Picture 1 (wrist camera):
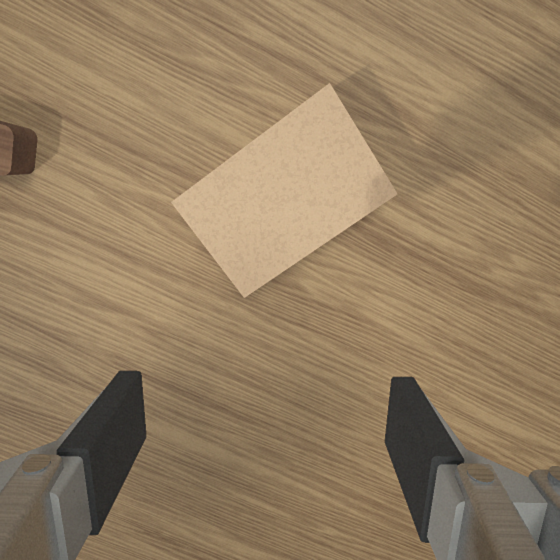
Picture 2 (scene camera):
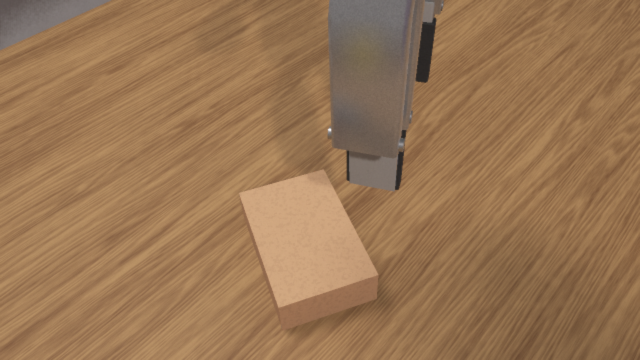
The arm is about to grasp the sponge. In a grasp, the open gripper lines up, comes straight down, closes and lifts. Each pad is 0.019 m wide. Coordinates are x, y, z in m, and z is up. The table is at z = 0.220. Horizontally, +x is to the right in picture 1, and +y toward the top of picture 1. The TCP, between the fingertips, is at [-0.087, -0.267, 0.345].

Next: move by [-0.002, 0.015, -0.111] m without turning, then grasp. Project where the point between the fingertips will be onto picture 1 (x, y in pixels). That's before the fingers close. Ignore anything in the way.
[271, 262]

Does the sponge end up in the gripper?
No

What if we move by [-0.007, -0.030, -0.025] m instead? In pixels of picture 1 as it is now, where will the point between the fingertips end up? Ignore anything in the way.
[250, 440]

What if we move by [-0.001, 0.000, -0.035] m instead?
[267, 352]

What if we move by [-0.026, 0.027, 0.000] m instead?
[167, 316]

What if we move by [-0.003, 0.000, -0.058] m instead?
[265, 327]

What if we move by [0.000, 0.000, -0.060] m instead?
[271, 326]

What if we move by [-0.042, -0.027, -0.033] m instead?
[157, 419]

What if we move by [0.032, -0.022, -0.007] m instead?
[370, 455]
